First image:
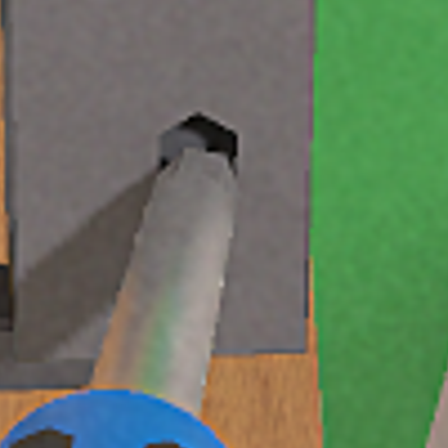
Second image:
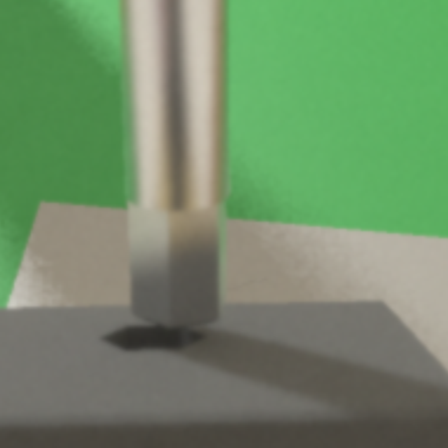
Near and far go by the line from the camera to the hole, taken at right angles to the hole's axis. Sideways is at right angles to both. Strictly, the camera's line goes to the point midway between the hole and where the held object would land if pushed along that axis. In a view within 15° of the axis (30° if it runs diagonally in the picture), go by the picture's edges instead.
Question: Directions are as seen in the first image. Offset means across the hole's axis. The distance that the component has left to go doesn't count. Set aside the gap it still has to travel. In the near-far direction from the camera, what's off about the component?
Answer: It's too far from the camera.
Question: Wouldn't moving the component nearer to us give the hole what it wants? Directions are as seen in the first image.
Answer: Yes
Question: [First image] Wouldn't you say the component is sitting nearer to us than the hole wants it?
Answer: No
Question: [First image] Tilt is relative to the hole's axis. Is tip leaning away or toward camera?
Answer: away
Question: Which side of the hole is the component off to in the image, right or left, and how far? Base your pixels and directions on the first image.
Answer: Left, 1 mm
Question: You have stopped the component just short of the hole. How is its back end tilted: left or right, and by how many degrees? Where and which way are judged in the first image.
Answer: Left, 10°
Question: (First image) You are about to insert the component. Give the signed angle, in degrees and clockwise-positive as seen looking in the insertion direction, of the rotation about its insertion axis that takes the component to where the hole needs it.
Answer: +19°
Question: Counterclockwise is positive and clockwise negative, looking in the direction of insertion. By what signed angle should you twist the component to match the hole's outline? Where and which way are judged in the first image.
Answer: -19°
